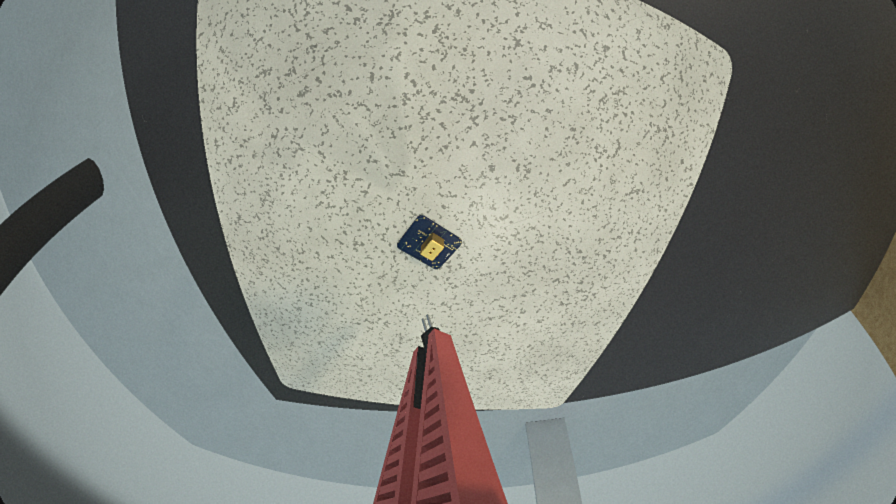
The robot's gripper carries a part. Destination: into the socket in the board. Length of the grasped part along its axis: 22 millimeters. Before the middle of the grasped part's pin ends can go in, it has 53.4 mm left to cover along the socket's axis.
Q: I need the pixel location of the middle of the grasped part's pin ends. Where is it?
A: (425, 316)

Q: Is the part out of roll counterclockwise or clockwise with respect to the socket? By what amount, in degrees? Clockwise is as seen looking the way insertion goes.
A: Unclear from this view: probably between 21 degrees clockwise and 17 degrees counterclockwise. A closer look or another angle would help.

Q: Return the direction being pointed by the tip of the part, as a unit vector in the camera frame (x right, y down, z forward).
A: [-0.29, -0.72, 0.63]

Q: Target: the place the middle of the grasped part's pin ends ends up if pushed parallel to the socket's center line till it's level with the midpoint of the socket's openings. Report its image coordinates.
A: (429, 250)

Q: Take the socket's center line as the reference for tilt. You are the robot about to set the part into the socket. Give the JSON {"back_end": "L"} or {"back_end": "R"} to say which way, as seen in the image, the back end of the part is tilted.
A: {"back_end": "R"}

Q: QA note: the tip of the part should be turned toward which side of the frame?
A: Right

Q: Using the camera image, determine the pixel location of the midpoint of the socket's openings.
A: (432, 251)

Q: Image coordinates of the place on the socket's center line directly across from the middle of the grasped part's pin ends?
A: (428, 318)

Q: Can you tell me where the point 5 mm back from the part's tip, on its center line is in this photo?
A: (427, 326)

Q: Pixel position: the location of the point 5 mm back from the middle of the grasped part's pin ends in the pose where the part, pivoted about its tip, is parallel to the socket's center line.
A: (424, 325)

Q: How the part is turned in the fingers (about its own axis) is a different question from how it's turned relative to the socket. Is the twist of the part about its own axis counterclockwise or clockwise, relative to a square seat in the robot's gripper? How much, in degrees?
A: Can't tell exactly from this view: somewhere between 36 degrees clockwise and 1 degree counterclockwise. I'd look again from closer, or from another side.
